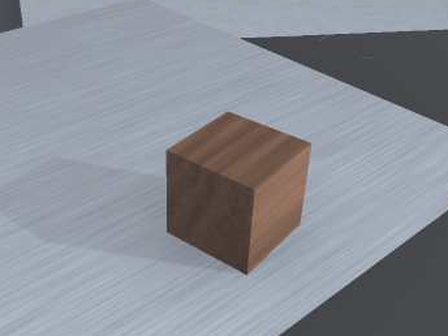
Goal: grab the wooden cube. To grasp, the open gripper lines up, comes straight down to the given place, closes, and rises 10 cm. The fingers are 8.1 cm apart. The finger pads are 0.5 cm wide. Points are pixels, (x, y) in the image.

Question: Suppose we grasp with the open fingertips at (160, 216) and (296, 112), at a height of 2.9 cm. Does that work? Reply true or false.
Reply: true
